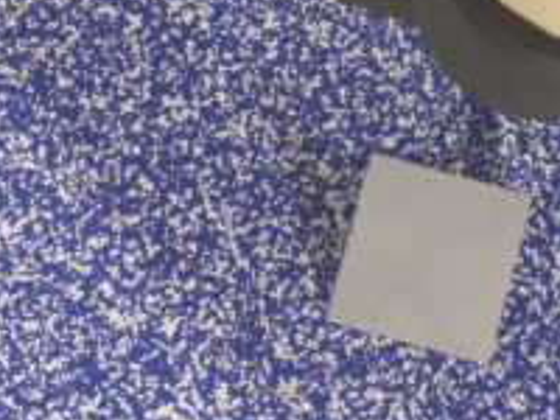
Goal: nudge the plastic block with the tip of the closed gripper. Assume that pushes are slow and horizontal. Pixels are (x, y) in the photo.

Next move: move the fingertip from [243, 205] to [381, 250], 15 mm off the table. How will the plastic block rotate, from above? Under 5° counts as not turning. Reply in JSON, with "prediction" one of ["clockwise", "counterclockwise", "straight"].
{"prediction": "straight"}

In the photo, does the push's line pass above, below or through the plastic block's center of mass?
Through it
